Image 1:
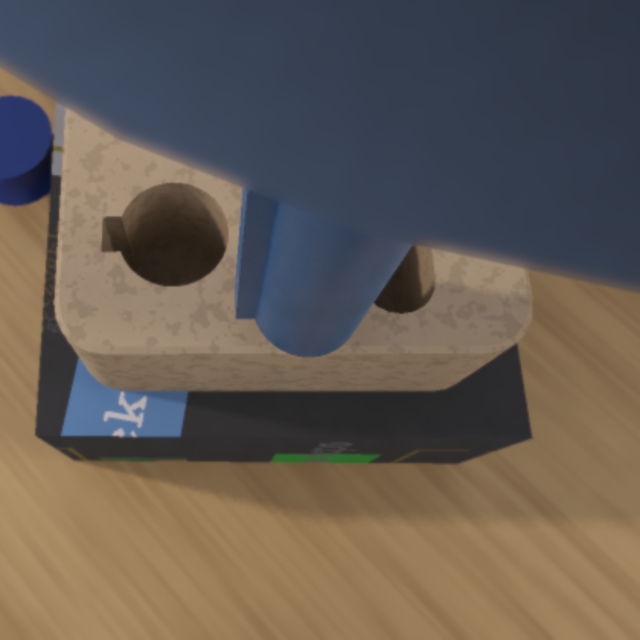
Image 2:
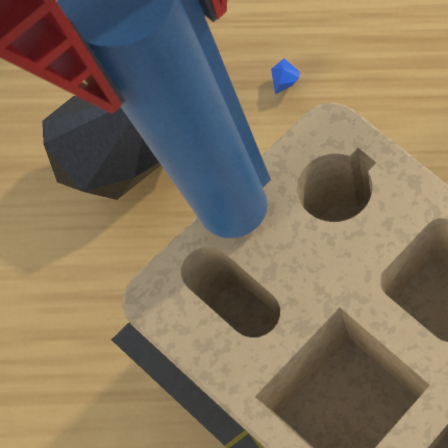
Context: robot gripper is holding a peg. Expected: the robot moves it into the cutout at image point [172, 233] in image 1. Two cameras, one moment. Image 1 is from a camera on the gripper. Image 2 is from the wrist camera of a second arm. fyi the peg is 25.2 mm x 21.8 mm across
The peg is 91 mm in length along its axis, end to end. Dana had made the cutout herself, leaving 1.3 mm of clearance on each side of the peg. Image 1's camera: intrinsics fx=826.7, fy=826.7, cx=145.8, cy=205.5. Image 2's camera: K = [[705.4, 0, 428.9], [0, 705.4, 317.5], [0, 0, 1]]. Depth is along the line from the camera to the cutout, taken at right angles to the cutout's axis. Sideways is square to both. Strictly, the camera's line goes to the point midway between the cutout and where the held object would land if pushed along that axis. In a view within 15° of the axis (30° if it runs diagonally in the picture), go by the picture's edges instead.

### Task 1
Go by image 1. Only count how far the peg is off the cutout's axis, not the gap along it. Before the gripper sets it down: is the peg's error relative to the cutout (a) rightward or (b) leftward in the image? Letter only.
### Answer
a
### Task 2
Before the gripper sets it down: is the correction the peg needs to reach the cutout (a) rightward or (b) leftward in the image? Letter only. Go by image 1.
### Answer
b
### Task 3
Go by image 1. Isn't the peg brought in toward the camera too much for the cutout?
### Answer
Yes
